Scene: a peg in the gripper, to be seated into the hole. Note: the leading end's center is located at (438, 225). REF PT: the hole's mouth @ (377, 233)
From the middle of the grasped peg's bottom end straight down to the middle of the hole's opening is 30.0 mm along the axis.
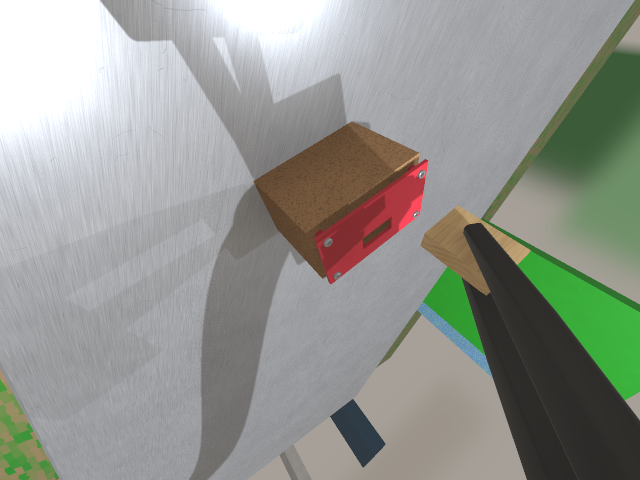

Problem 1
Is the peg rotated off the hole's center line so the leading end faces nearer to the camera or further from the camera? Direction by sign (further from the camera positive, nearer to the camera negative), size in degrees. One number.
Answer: -4.8
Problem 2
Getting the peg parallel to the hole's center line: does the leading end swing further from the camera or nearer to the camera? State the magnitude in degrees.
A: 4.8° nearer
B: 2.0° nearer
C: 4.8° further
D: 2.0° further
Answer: C
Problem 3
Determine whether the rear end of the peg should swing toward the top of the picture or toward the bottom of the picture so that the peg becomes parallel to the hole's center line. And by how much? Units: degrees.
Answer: 1.9° up
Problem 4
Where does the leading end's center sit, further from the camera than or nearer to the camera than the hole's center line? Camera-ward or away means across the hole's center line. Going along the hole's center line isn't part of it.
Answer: nearer
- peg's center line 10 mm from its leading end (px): (457, 238)
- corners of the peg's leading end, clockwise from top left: (424, 233), (457, 205), (451, 218), (420, 245)
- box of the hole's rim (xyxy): [362, 216, 391, 249]
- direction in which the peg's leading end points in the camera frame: [-0.62, -0.61, 0.50]
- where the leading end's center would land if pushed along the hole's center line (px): (391, 195)
